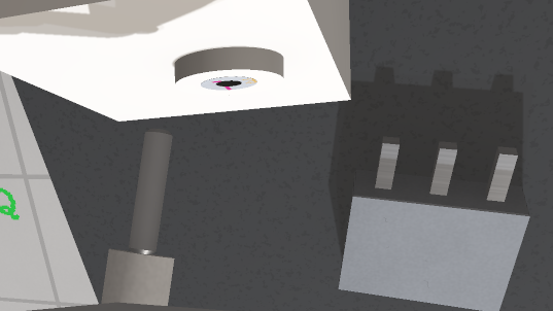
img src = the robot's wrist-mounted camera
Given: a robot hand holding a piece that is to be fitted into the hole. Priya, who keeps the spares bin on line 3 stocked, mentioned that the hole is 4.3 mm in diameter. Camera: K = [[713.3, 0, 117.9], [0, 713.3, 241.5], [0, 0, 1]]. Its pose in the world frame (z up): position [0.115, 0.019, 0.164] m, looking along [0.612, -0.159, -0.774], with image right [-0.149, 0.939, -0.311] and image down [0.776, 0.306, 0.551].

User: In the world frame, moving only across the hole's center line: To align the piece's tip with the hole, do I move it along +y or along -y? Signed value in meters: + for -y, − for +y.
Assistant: -0.0094
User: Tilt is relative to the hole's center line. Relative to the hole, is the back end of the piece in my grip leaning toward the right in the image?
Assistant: No
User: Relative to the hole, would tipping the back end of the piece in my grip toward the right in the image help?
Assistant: Yes
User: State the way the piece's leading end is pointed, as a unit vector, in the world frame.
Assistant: [-0.80, -0.17, -0.58]
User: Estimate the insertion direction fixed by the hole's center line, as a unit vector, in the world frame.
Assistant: [-0.76, -0.32, -0.56]
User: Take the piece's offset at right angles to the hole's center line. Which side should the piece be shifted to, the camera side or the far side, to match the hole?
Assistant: The far side, 18.2 mm.
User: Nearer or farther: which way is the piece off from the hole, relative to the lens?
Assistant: Nearer
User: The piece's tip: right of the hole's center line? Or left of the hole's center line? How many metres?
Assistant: left, 0.0109 m
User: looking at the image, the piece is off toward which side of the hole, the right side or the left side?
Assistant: the left side
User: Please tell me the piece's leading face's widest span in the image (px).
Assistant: 19 px
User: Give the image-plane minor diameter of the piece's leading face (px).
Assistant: 3 px
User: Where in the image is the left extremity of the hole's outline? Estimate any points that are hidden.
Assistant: (215, 83)
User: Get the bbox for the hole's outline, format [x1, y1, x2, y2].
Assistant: [215, 80, 241, 86]
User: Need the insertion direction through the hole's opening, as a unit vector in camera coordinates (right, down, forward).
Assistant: [-0.02, -1.00, 0.02]
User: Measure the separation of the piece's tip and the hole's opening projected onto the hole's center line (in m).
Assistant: 0.0107 m
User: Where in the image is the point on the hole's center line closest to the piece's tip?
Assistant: (229, 146)
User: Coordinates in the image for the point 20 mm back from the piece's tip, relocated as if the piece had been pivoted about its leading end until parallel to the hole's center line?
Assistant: (161, 268)
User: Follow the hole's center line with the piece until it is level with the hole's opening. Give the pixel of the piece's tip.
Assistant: (158, 57)
